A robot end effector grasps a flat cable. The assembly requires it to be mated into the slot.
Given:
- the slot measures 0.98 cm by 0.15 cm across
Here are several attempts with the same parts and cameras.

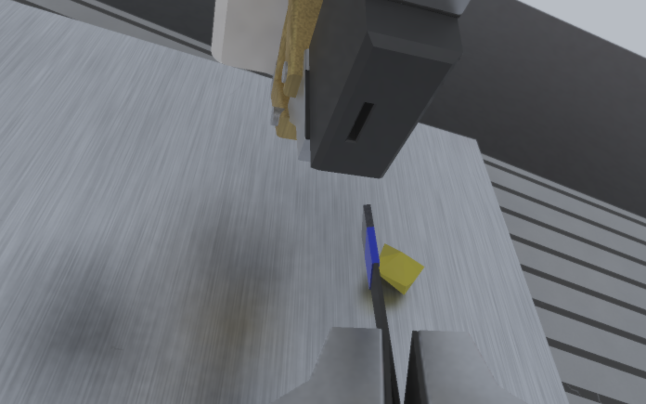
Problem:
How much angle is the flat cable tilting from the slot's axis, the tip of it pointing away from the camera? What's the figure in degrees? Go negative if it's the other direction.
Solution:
3

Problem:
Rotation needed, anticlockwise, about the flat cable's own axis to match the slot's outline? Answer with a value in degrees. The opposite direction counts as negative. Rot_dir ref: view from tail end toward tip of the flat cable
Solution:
-16

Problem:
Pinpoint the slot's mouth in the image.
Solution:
[360, 123]

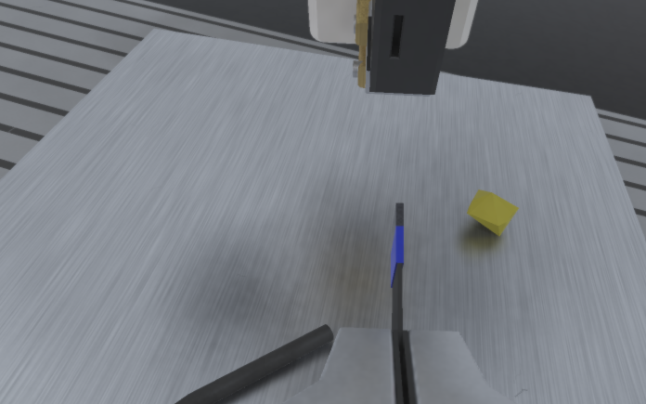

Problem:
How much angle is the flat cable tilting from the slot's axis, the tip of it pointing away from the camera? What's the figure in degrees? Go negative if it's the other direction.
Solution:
0

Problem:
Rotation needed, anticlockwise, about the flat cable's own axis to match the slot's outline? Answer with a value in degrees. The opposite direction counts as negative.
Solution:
0

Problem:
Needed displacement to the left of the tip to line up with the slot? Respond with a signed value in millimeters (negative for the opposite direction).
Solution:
0.0

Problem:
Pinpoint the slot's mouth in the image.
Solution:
[396, 38]

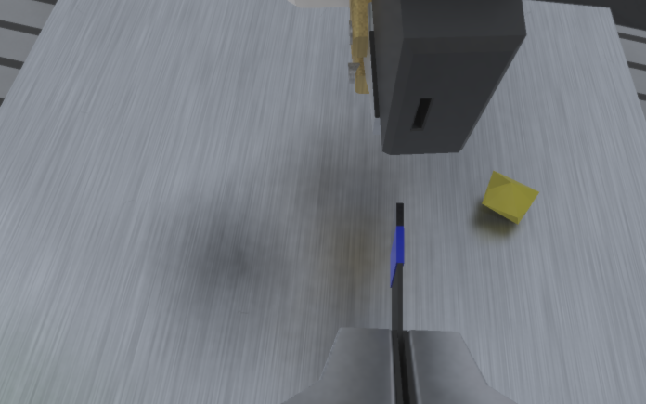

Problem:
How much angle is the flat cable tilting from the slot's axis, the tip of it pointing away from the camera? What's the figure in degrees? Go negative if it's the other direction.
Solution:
15

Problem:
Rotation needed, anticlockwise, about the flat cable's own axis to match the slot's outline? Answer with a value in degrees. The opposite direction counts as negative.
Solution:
1

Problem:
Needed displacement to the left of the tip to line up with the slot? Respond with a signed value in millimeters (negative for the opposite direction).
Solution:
-5.0

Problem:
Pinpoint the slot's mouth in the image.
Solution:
[421, 115]

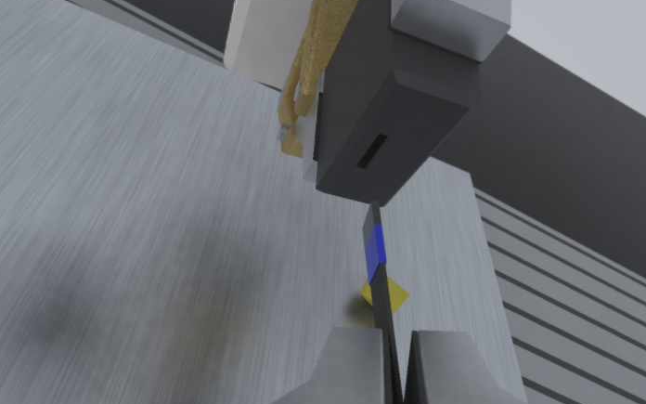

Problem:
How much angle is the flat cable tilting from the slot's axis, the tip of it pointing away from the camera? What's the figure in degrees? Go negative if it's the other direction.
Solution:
-3

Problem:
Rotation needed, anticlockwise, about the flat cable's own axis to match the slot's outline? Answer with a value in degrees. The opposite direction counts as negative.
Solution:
-15

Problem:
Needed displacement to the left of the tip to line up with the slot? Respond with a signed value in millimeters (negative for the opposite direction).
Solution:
0.0

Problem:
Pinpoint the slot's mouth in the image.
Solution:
[371, 153]

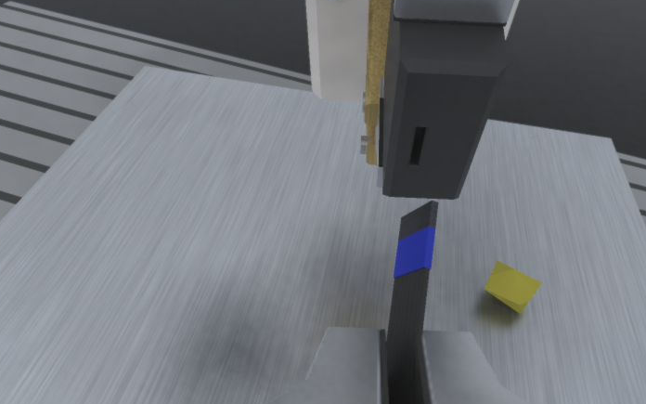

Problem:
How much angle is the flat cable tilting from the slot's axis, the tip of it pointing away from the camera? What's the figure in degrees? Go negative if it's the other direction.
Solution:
-9

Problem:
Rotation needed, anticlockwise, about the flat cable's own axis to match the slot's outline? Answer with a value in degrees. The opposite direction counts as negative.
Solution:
23

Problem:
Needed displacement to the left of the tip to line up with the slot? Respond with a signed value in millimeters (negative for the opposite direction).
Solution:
0.0

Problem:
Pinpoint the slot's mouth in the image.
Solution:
[417, 148]

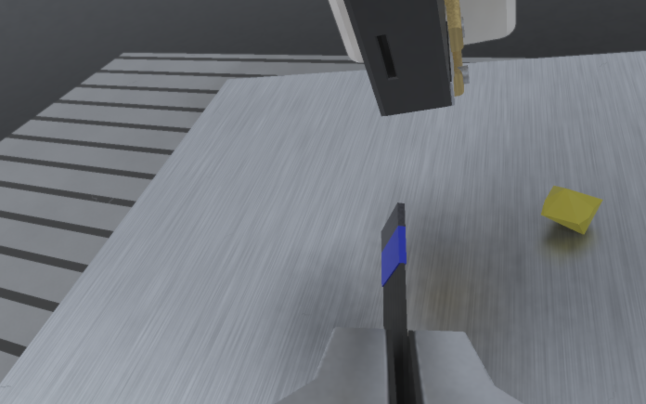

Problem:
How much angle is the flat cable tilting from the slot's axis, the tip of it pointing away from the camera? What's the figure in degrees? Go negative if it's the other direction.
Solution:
0

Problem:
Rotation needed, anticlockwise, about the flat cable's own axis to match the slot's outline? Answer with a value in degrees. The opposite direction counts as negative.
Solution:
28

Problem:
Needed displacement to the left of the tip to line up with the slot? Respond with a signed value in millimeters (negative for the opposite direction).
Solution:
0.7

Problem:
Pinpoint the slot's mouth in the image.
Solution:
[387, 58]

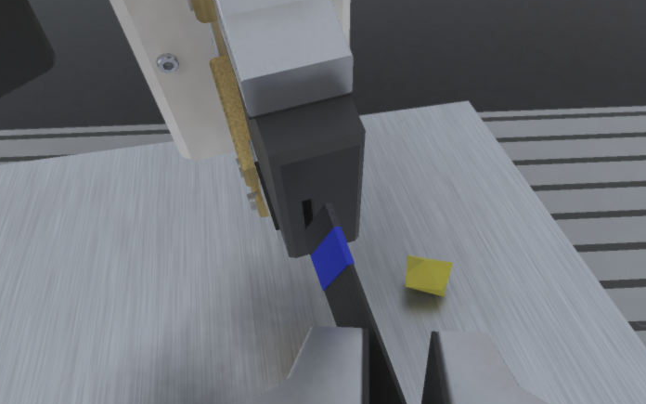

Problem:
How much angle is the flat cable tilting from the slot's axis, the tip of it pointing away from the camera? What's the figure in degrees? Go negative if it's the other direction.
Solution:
-5

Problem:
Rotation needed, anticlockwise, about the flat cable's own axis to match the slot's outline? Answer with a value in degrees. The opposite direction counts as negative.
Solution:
23

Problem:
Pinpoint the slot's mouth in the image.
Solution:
[308, 215]

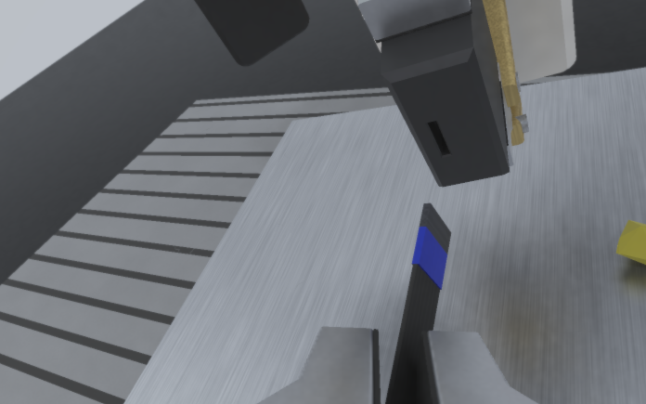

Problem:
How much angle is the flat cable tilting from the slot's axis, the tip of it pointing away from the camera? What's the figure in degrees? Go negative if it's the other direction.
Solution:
-2

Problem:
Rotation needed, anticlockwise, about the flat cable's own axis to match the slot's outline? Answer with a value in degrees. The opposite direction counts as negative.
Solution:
-5

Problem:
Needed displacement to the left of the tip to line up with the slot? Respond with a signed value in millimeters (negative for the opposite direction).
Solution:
-0.8

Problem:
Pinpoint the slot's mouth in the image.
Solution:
[439, 140]
